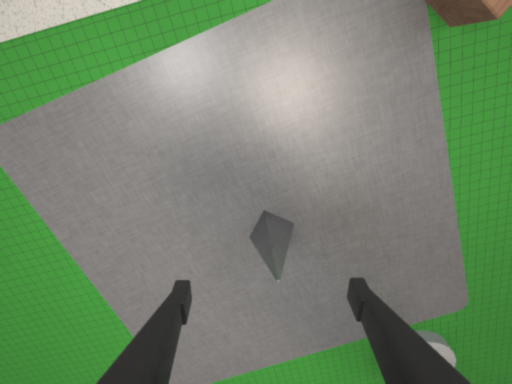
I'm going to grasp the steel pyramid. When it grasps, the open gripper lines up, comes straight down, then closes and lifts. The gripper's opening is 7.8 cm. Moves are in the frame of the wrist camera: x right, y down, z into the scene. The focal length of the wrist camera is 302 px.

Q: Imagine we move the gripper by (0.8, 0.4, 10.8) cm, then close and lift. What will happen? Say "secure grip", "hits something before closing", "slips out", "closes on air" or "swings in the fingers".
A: slips out
